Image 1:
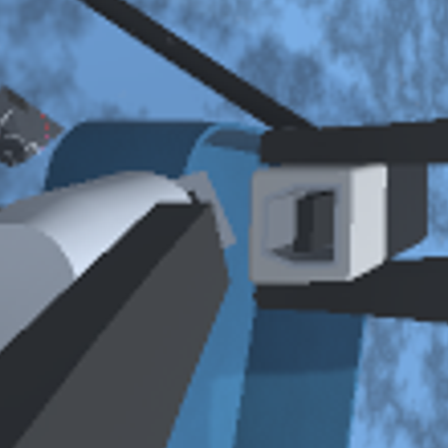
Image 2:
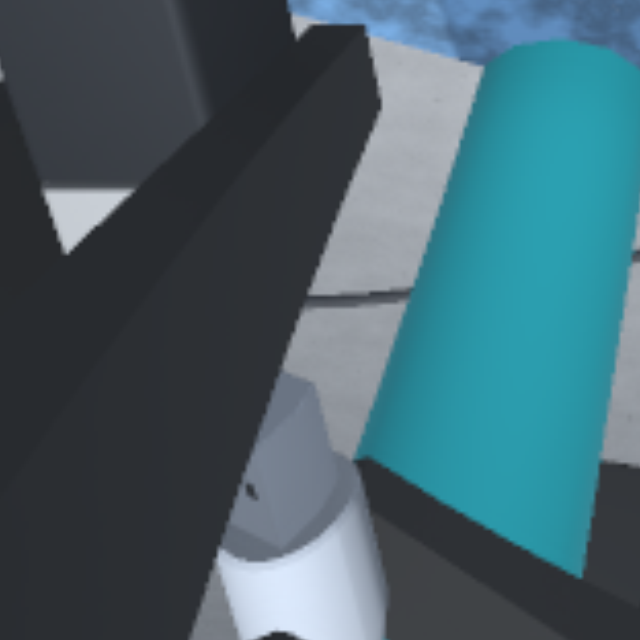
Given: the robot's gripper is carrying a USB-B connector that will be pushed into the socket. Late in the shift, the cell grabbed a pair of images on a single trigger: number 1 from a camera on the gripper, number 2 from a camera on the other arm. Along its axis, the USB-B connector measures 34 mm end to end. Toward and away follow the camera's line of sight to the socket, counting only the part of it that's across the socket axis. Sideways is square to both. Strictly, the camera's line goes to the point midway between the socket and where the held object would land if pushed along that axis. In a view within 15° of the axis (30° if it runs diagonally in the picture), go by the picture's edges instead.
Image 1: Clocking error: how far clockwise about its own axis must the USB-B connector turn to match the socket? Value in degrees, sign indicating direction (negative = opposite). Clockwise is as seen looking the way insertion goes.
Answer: 24
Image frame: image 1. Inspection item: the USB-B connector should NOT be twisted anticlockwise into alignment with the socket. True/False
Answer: True
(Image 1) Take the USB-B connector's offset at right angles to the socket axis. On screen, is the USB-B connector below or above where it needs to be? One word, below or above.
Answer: above
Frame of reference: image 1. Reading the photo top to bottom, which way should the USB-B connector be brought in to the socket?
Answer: Toward the bottom
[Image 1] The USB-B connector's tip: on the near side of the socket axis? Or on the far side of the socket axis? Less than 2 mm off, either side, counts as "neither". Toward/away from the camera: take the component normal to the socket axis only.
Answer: far side
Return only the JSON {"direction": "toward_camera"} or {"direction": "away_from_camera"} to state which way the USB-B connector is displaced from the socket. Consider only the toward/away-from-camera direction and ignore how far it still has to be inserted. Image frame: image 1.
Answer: {"direction": "away_from_camera"}
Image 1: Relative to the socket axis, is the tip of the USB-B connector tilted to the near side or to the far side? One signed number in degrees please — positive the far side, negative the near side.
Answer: 3
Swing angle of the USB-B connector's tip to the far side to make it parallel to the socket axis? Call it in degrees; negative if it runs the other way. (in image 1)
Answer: -3
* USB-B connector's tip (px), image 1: (187, 221)
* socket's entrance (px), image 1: (301, 225)
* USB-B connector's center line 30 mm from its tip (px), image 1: (31, 285)
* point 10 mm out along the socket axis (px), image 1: (269, 236)
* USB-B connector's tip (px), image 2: (259, 403)
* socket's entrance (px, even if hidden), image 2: (218, 260)
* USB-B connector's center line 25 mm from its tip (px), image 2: (312, 600)
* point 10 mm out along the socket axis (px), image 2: (244, 351)
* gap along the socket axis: 2.12 cm
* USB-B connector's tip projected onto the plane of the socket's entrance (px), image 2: (209, 223)
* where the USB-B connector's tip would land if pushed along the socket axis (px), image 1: (268, 201)
